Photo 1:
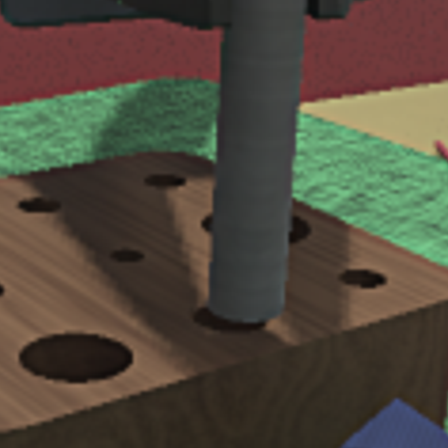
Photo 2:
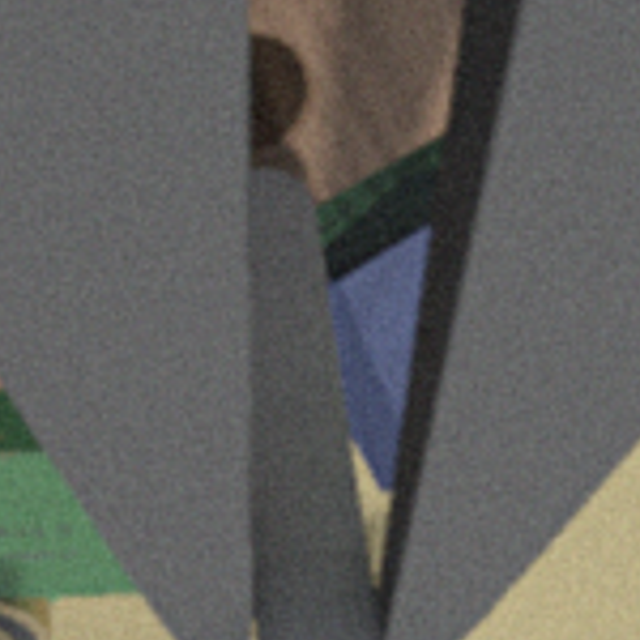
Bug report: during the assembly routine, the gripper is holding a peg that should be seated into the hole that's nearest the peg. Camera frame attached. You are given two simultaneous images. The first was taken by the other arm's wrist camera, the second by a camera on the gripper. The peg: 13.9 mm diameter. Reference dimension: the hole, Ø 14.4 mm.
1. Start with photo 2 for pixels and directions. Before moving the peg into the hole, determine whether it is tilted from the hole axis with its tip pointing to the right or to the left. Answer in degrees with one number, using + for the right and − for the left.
0
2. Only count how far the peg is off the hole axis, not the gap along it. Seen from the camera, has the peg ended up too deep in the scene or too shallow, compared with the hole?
Too deep
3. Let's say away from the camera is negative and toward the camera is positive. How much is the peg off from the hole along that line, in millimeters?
-10.6 mm
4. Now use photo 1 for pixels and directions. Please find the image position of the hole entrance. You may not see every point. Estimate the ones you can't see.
(230, 314)
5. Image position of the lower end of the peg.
(245, 306)
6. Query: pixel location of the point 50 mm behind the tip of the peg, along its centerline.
(263, 34)
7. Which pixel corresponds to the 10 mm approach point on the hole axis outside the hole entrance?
(233, 266)
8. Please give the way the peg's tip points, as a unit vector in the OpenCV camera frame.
[-0.06, 0.90, 0.43]
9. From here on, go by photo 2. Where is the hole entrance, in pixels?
(247, 100)
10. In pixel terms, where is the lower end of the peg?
(260, 220)
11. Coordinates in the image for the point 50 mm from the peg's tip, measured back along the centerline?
(307, 558)
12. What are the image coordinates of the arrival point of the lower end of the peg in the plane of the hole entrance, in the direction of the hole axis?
(254, 182)
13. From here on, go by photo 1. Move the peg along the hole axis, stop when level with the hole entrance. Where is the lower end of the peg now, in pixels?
(243, 338)
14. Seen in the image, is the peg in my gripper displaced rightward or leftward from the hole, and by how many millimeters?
Rightward, 2.7 mm
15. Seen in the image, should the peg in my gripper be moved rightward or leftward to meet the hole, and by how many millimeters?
Leftward, 2.7 mm
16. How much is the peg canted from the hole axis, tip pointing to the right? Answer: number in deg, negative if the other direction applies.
0
